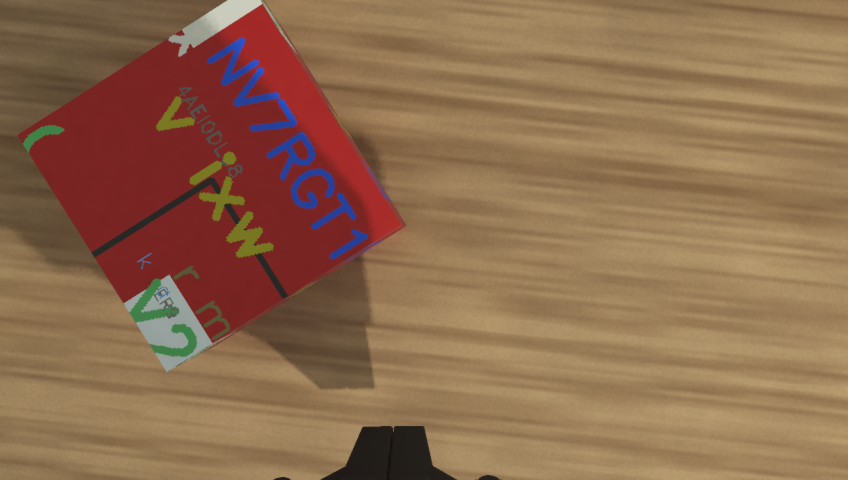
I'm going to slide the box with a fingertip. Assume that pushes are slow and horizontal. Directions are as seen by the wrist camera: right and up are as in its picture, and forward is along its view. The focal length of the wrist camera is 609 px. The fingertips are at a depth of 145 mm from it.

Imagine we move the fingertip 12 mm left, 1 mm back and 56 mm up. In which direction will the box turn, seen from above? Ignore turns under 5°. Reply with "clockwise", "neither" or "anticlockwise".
anticlockwise

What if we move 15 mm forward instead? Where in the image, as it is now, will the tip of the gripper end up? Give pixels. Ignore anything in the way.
[396, 435]
